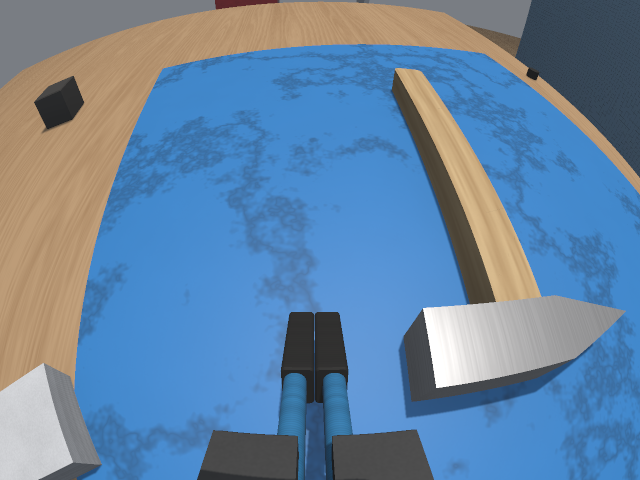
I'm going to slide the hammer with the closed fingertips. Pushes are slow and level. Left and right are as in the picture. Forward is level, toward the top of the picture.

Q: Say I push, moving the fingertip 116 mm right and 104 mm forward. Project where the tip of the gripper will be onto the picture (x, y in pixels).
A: (499, 160)

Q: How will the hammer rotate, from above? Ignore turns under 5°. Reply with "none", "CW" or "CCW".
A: CW
